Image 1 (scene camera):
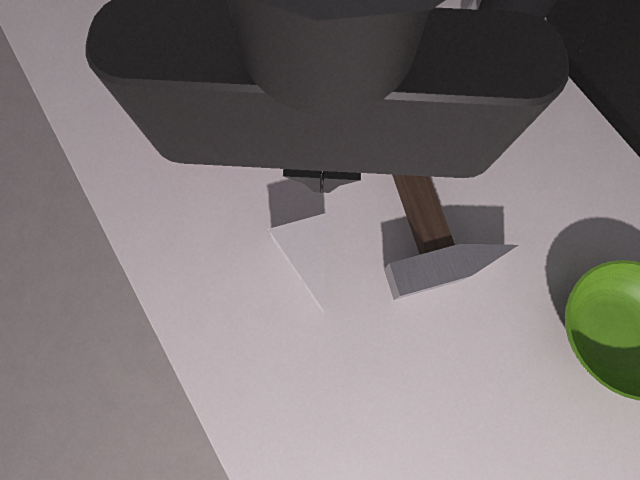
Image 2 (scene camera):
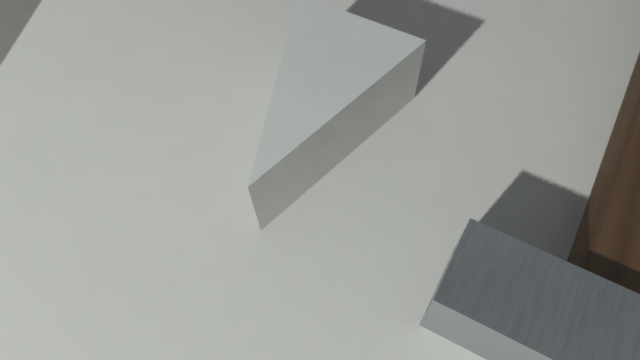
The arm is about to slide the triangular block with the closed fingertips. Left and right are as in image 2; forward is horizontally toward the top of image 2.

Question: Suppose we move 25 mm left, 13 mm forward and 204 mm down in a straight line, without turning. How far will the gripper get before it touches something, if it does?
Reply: About 167 mm
